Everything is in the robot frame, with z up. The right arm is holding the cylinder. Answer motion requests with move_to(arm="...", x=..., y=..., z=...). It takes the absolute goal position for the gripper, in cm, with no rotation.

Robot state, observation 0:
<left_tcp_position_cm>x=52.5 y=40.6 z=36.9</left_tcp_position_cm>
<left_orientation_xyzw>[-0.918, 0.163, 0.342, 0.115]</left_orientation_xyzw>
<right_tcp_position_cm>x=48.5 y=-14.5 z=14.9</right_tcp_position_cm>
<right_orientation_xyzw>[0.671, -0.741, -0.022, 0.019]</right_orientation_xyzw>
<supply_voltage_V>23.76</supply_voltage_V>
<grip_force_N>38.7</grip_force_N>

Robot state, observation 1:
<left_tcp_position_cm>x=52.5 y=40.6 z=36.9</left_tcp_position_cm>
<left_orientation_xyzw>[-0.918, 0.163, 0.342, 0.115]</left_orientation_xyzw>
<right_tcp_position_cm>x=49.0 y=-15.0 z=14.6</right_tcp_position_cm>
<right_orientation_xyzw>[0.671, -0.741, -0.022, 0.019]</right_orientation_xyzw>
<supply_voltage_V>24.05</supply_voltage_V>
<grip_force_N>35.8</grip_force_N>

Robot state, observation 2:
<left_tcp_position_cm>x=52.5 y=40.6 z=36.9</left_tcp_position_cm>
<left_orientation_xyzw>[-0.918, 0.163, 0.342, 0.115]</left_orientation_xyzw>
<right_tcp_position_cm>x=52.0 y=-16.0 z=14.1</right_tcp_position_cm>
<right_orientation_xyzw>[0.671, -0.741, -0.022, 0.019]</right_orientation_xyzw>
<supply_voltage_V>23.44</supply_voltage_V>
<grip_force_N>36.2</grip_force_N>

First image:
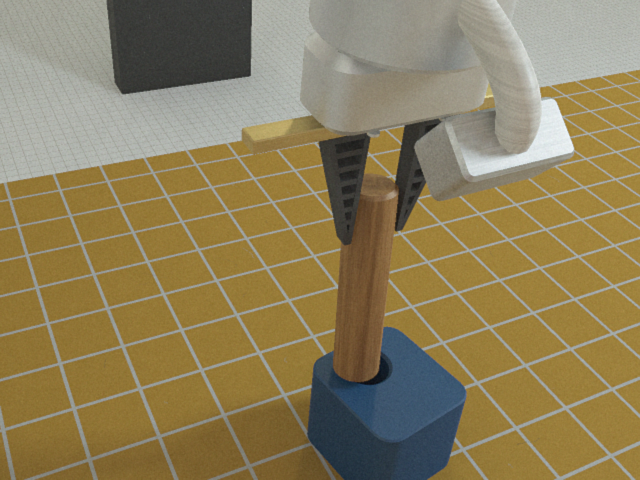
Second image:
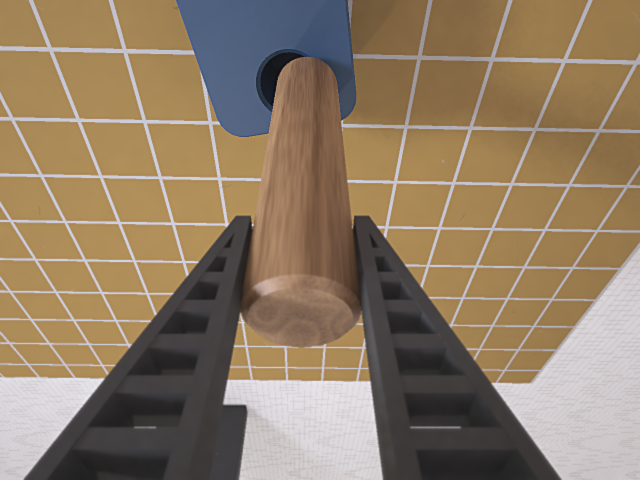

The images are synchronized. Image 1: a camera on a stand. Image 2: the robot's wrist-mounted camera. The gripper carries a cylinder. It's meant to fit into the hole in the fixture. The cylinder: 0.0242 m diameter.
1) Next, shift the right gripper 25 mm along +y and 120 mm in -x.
move_to(arm="right", x=40.0, y=-13.5, z=14.1)
